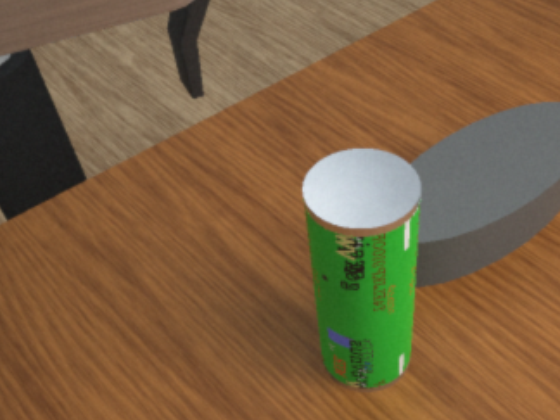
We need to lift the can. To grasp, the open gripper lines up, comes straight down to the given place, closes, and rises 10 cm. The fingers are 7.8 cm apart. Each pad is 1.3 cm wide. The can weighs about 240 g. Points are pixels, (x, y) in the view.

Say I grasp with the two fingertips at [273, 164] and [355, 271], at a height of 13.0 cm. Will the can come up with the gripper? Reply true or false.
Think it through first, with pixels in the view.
Way in: clear.
The fingers overlap it by 0.4 cm from their tips.
They only catch its edge, so the first finger pushes it aside.
Answer: false
